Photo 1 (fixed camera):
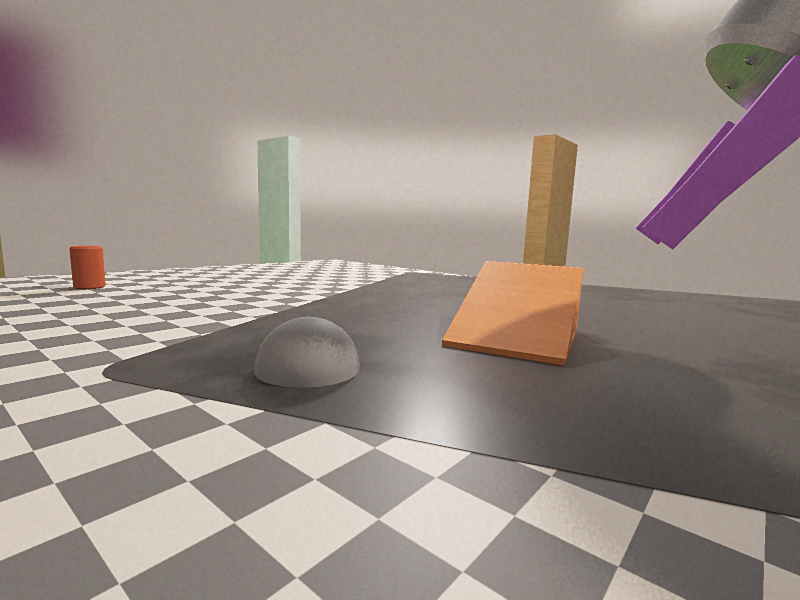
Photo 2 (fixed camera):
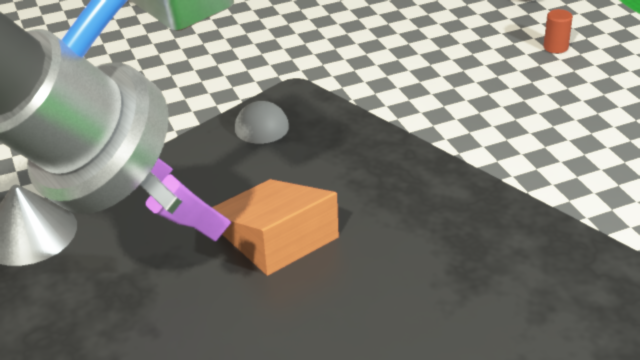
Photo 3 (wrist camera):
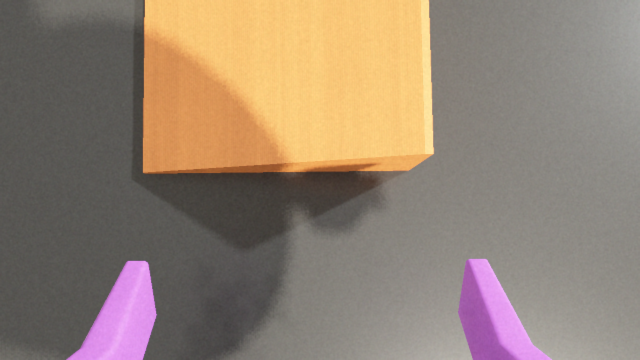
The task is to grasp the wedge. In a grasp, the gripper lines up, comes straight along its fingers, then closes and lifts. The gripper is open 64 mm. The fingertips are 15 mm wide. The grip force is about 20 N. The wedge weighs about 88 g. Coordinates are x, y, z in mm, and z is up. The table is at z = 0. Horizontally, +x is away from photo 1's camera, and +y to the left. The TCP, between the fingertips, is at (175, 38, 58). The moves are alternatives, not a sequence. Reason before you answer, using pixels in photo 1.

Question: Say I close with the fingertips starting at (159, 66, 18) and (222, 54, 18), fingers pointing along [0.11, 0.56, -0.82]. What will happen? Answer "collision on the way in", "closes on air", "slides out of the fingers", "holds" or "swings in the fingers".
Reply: Open fingertips: (600, 320) and (573, 298)
Their height above the table: 18 mm
Way in: clear.
The fingers overlap it by 14 mm from their tips.
They meet a corner or a slope.
That's too steep for friction to hold.
Answer: slides out of the fingers

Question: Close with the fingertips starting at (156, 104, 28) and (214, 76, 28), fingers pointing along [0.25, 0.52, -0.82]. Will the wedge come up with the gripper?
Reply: Open fingertips: (522, 298) and (542, 283)
Their height above the table: 28 mm
Way in: a finger hits the wedge at (569, 273).
Answer: No.
